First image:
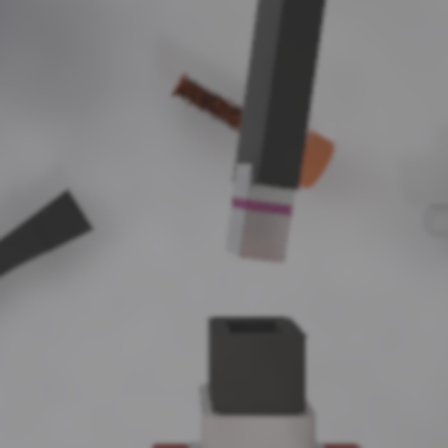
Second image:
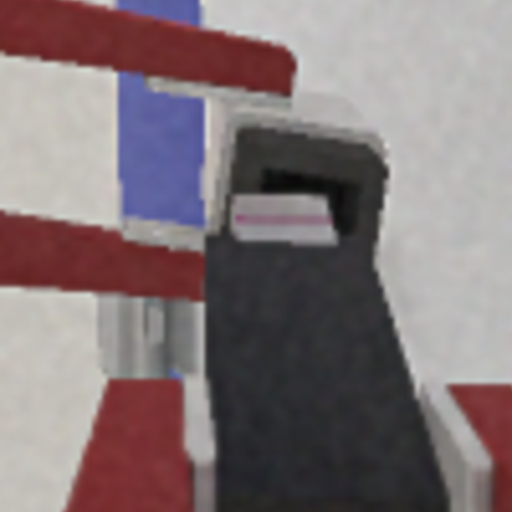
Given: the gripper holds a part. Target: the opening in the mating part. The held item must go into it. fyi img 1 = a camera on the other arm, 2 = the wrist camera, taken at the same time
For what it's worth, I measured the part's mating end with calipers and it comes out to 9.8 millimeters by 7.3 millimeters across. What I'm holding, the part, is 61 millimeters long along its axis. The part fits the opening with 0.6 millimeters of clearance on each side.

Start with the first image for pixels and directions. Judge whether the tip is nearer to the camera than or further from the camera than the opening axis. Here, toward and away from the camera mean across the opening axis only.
nearer
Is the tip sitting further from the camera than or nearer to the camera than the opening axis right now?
nearer
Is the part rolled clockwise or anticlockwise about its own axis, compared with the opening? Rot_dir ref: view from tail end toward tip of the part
anticlockwise
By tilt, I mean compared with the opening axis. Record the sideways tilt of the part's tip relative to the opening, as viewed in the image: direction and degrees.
Left, 8°
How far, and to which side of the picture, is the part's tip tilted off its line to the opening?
8° to the left
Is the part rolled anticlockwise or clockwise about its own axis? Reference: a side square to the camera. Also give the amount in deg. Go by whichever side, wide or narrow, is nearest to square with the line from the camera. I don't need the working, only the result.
anticlockwise, 15 degrees
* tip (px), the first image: (253, 257)
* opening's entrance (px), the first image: (254, 325)
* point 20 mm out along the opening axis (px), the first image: (254, 203)
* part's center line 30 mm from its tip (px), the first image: (280, 66)
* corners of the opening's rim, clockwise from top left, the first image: (225, 319), (275, 319), (285, 332), (230, 332)
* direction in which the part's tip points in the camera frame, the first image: [-0.13, 0.99, 0.05]
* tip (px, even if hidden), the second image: (278, 226)
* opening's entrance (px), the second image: (306, 214)
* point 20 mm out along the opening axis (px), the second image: (325, 256)
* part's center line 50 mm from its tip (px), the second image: (316, 459)
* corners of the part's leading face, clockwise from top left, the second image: (235, 194), (322, 196), (320, 257), (234, 255)
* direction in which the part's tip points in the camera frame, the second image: [0.05, -0.15, 0.99]
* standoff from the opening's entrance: 11.7 mm
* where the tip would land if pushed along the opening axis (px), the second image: (270, 203)
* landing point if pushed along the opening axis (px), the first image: (253, 331)
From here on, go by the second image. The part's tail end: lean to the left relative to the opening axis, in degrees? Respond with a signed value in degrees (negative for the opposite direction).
1
